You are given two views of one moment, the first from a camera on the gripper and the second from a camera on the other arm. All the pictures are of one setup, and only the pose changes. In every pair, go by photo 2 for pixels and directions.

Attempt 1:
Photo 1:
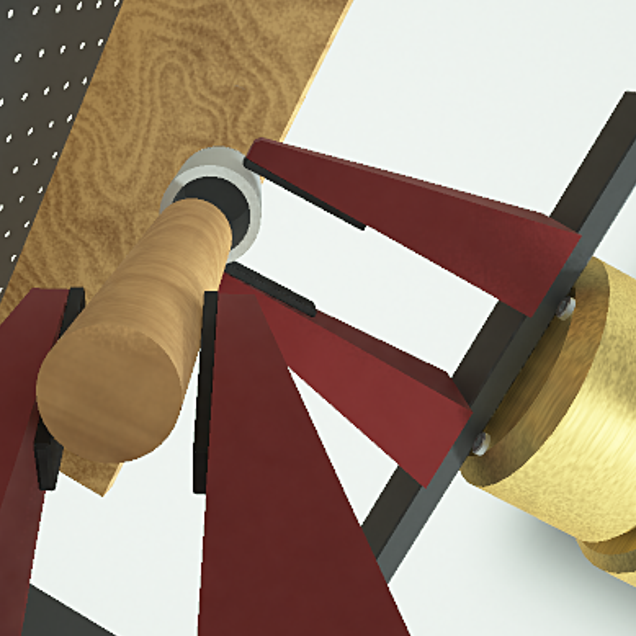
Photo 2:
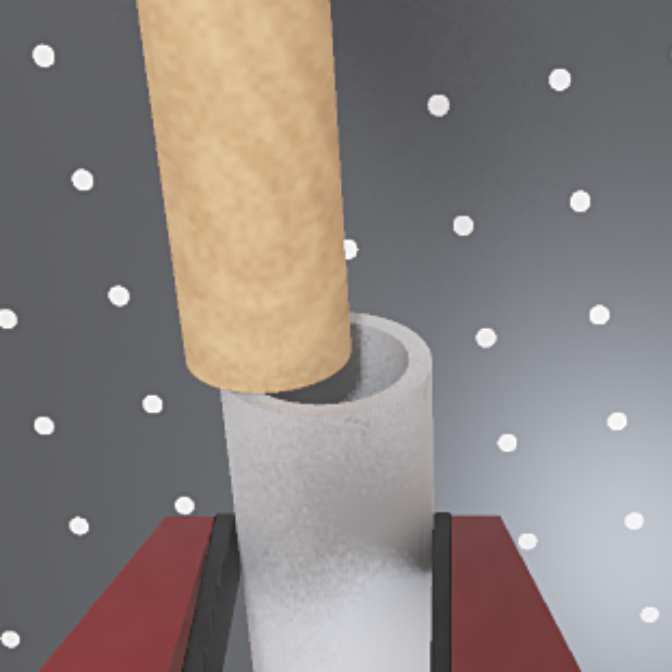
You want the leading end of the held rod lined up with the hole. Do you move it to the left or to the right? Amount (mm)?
Right, 5.2 mm

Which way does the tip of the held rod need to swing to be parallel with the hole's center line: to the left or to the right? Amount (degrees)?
Left, 0.4°

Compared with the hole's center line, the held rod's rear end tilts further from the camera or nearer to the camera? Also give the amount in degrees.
Further, 1.4°

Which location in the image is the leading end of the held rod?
(269, 352)

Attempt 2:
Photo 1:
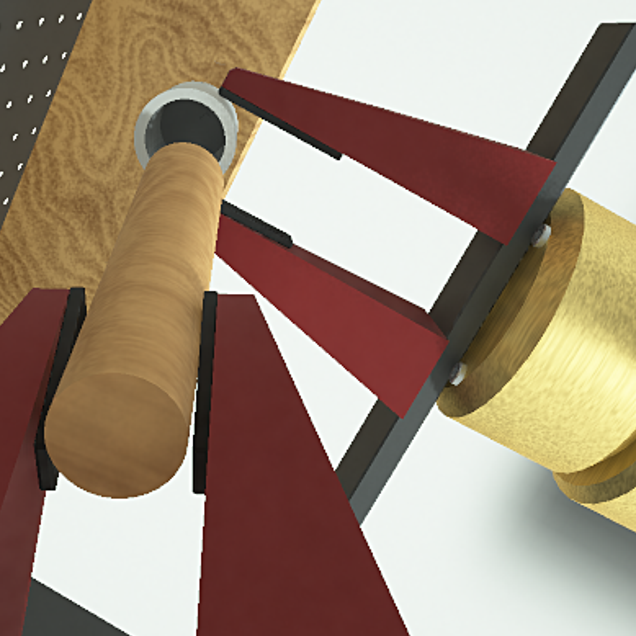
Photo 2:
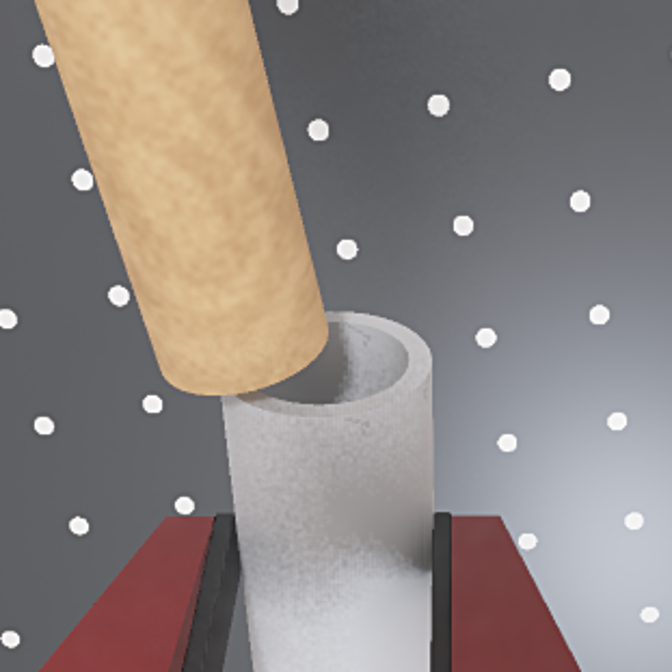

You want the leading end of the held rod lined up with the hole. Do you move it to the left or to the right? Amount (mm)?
Right, 7.3 mm

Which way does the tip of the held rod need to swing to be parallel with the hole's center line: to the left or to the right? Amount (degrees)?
Left, 9.0°

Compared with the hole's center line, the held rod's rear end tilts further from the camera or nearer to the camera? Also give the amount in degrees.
Nearer, 2.1°

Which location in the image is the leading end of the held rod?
(244, 345)

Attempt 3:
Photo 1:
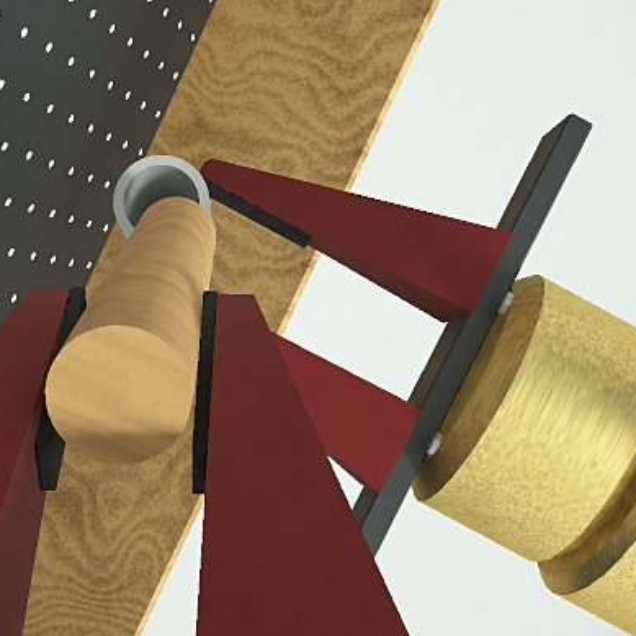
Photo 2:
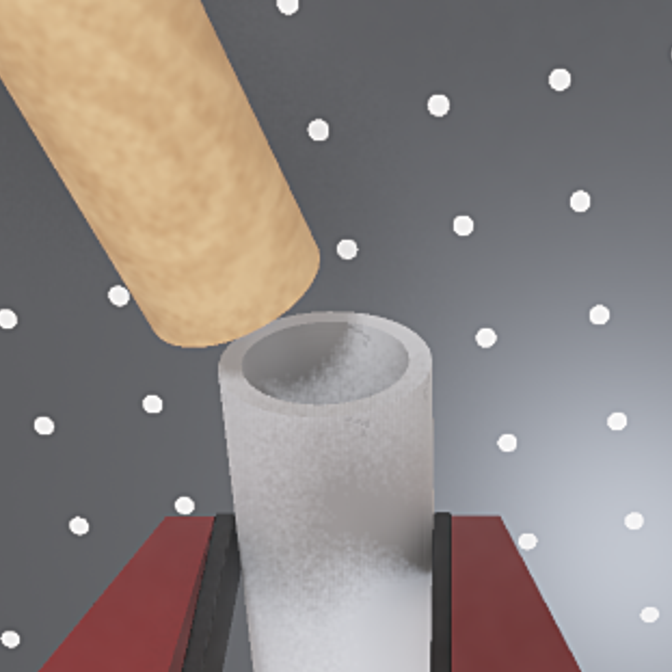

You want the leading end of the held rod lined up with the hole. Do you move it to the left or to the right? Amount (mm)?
Right, 7.5 mm

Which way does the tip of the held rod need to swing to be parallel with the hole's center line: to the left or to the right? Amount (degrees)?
Left, 19.2°

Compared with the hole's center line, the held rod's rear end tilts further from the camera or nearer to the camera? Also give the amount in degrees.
Nearer, 6.8°

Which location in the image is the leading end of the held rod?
(234, 285)
